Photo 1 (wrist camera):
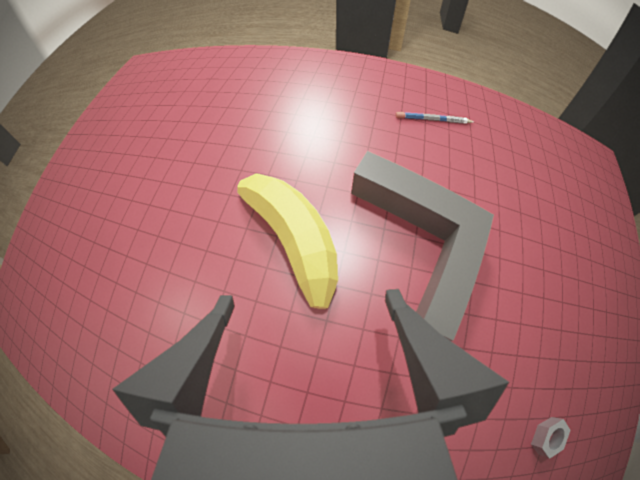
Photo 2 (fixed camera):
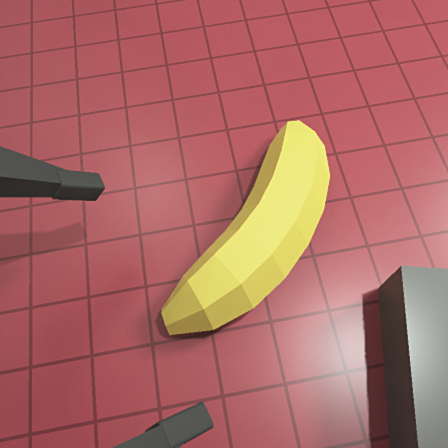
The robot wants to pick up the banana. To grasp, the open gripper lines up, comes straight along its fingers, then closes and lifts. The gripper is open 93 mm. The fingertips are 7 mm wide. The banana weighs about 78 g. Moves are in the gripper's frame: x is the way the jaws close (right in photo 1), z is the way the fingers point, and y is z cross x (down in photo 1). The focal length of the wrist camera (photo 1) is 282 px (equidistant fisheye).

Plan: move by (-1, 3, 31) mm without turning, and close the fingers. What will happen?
It slips out of the fingers as they lift.

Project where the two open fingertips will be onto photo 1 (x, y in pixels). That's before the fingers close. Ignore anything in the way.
(244, 280) and (374, 275)

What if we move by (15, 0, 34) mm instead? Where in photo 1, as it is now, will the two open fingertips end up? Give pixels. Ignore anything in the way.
(265, 273) and (394, 267)

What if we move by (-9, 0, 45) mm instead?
(237, 267) and (360, 262)
